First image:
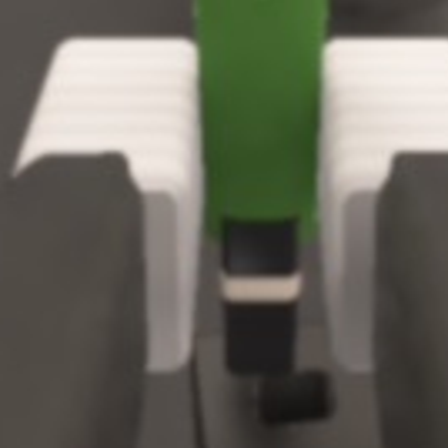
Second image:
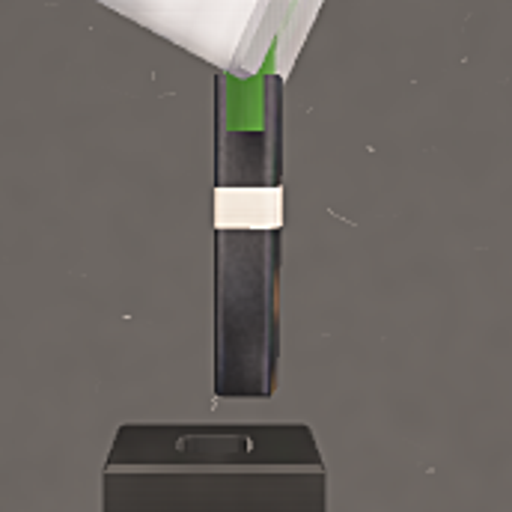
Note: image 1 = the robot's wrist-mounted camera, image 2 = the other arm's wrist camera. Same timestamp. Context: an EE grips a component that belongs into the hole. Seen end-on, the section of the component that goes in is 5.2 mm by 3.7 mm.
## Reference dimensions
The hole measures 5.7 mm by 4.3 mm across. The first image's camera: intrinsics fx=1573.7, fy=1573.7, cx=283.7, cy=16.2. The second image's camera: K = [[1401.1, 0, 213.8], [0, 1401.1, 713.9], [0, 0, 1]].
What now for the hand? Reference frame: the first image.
Roll the component 7 degrees counterclockwise, as seen from its back end. Move the component 2.6 mm right and 1.7 mm toward the camera. Then slide it straight in.
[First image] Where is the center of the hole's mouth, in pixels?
(294, 397)
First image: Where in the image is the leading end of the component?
(260, 355)
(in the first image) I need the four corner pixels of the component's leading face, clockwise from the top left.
(225, 333), (295, 333), (296, 377), (224, 377)
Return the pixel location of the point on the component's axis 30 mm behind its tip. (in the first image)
(260, 78)
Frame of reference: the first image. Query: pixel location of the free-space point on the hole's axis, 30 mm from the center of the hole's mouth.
(302, 132)
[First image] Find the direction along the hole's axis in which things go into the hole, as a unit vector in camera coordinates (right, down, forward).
[-0.01, 0.70, 0.71]
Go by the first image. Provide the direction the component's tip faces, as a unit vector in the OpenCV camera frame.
[-0.01, 0.70, 0.71]
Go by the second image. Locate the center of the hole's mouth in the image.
(214, 443)
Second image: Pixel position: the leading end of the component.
(247, 391)
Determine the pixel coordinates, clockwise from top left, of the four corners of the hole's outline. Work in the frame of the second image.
(181, 435), (247, 435), (249, 451), (179, 451)
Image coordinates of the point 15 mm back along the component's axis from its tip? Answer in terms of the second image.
(249, 135)
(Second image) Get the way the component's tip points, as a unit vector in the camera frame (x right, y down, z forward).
[0.00, 0.93, 0.36]
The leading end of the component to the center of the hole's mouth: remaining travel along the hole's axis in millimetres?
2.9 mm
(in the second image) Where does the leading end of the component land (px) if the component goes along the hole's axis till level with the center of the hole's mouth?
(246, 436)
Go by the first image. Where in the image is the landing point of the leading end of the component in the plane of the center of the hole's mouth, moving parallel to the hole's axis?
(260, 376)
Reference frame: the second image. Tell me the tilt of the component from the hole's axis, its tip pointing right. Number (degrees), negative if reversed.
0
